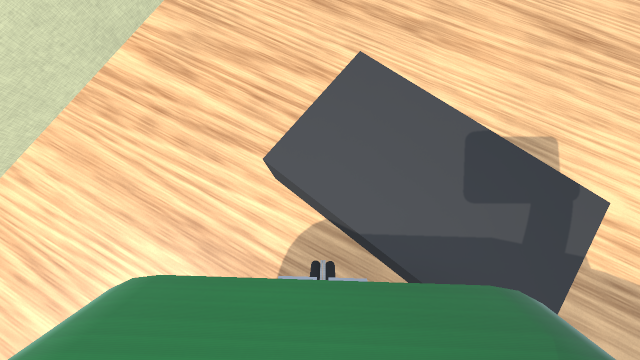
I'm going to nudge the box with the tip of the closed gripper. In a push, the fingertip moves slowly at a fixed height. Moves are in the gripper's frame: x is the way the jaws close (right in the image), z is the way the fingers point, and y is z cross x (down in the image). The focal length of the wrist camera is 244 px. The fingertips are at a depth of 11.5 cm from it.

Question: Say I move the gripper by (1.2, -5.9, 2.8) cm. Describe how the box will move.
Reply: It slides, and turns clockwise by about 30° (seen from above).

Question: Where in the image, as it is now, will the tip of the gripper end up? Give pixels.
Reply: (347, 149)

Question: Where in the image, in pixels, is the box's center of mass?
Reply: (416, 189)

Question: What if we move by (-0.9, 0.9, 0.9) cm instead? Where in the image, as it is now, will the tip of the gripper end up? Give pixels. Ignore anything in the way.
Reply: (305, 282)

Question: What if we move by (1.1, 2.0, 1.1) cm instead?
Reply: (343, 301)

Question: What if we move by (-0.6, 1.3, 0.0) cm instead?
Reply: (308, 300)

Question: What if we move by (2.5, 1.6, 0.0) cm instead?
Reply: (374, 309)
